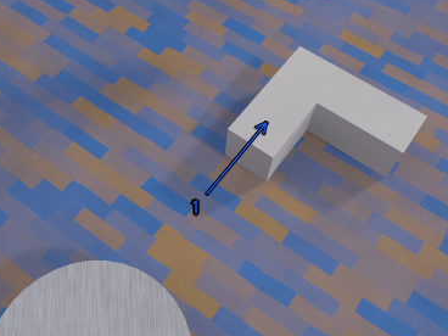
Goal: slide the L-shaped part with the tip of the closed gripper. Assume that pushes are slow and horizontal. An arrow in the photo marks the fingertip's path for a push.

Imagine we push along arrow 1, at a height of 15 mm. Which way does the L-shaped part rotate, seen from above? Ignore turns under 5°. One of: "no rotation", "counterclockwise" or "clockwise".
clockwise
